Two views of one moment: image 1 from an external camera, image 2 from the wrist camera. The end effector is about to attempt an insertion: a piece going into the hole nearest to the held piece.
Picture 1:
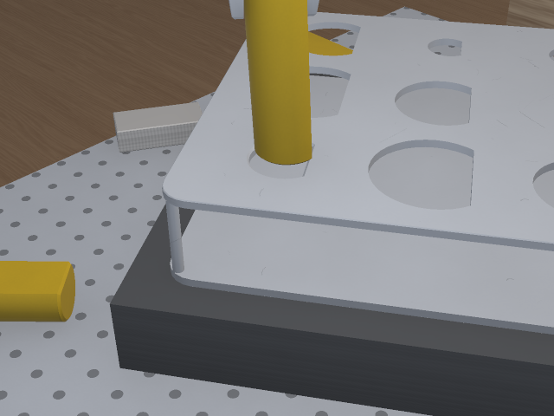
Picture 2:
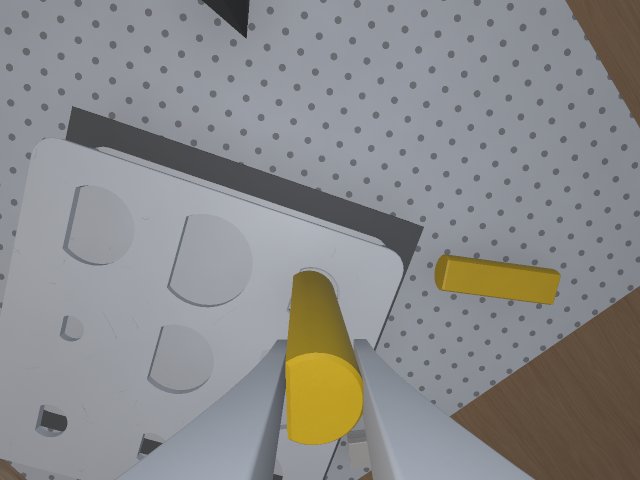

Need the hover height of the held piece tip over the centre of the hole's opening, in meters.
0.006
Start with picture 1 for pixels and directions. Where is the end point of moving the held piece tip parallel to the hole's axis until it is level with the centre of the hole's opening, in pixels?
(288, 159)
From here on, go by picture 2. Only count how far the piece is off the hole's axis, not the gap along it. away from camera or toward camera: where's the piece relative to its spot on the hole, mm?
toward camera, 2 mm
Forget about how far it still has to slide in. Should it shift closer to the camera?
No
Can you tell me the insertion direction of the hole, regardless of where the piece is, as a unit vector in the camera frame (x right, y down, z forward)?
[-0.02, -0.16, 0.99]
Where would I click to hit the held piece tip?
(308, 295)
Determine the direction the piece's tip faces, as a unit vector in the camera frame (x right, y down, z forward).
[-0.06, -0.16, 0.98]
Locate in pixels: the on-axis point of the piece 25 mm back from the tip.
(309, 313)
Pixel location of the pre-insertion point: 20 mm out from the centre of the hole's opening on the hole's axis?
(310, 308)
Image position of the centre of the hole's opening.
(310, 295)
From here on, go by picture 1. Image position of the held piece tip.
(288, 148)
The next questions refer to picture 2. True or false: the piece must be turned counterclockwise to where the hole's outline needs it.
False
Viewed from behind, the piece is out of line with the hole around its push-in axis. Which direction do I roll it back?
Clockwise
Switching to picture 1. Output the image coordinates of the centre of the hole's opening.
(285, 157)
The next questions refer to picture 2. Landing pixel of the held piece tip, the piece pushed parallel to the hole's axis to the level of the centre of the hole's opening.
(308, 291)
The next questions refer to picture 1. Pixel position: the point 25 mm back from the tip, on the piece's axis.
(286, 94)
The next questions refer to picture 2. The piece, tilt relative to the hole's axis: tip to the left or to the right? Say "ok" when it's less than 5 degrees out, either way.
ok
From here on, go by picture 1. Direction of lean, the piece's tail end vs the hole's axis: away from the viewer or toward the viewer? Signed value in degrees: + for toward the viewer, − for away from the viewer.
0
